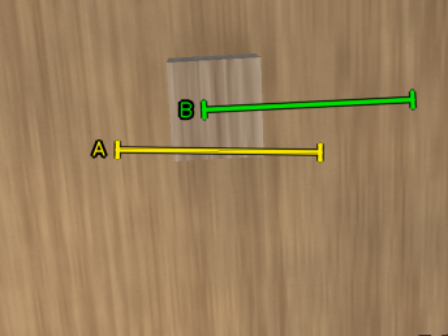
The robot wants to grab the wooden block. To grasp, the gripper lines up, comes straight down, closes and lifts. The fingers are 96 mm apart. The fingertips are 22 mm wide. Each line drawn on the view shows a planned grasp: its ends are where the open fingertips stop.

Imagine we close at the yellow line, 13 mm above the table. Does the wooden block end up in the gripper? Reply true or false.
true
